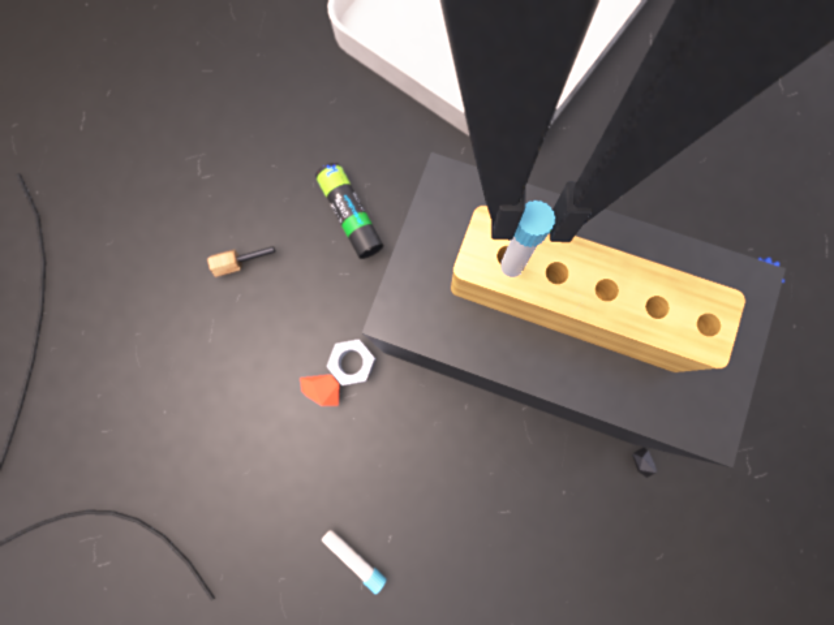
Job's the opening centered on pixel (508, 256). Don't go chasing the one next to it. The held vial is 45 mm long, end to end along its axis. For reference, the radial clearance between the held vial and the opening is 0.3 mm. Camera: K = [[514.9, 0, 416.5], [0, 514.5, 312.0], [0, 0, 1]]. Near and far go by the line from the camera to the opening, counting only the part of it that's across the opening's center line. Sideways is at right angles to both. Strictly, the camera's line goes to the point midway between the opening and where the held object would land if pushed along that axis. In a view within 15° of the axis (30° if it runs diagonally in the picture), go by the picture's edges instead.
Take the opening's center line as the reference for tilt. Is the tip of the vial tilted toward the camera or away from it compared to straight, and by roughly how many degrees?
Toward the camera, 3°

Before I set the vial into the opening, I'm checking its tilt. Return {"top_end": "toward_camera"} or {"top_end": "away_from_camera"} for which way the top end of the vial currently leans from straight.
{"top_end": "away_from_camera"}

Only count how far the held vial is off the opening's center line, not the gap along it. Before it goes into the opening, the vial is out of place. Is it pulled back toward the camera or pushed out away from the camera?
Pulled back

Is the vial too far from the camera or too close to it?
Too close to the camera, by 6.4 mm.

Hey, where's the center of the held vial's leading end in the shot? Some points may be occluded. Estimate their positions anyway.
(511, 267)

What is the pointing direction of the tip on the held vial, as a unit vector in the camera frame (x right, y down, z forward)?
[0.03, 0.22, 0.98]

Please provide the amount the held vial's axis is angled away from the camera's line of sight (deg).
20

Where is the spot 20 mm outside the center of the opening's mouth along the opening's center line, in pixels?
(516, 240)

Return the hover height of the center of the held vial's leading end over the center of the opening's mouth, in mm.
11.1

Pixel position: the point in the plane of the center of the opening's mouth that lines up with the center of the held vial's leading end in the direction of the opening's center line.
(507, 274)

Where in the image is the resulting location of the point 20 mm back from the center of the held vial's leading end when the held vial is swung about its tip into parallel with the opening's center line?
(521, 251)
